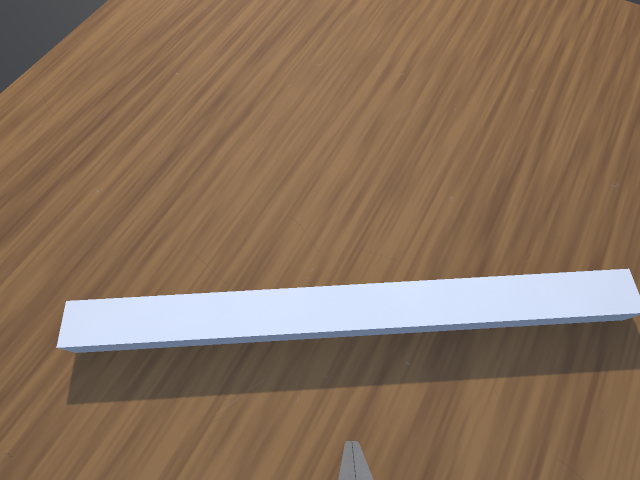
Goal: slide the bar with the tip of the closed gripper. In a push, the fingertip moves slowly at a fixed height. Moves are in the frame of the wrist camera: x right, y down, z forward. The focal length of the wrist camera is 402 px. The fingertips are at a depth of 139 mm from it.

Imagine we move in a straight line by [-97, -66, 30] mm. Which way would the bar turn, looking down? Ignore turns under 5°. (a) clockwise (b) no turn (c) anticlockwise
a

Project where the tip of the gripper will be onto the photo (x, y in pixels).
[114, 250]

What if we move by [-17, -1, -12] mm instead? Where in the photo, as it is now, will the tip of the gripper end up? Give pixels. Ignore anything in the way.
[300, 460]

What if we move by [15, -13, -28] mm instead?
[413, 452]
